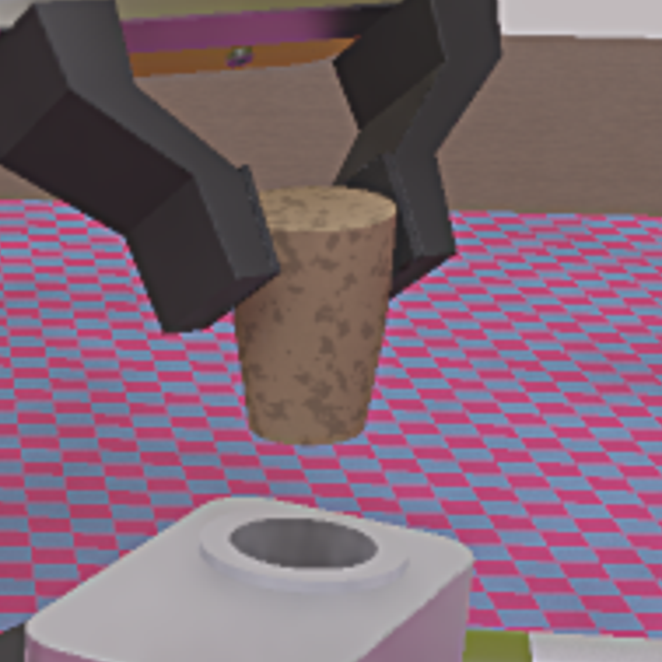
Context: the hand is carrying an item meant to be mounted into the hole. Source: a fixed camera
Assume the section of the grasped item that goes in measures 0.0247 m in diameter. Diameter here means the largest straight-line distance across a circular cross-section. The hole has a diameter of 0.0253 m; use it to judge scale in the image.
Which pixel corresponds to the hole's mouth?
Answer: (303,543)
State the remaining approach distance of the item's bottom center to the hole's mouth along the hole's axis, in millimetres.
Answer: 24 mm
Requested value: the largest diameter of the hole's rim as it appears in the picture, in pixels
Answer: 149 px
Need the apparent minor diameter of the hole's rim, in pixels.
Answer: 51 px
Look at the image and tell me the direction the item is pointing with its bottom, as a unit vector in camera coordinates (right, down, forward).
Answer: [0.05, 0.91, 0.42]
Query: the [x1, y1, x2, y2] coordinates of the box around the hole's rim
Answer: [229, 517, 377, 570]
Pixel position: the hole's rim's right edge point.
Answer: (377,549)
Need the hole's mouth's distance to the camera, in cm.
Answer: 46.2 cm
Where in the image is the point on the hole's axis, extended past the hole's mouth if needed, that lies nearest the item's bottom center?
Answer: (315,410)
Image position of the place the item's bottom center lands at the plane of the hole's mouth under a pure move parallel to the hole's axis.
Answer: (294,560)
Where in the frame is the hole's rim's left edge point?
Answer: (229,536)
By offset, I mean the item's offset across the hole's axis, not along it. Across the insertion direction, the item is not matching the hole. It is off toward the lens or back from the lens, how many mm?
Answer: Toward the lens, 9 mm.
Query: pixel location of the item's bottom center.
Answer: (306,425)
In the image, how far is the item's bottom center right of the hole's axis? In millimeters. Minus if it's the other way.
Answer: -1
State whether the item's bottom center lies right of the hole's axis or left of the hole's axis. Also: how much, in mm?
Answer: Left, 1 mm
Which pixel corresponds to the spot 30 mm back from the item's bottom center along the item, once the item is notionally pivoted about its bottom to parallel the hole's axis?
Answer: (323,248)
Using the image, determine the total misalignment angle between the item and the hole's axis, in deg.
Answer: 4.2°
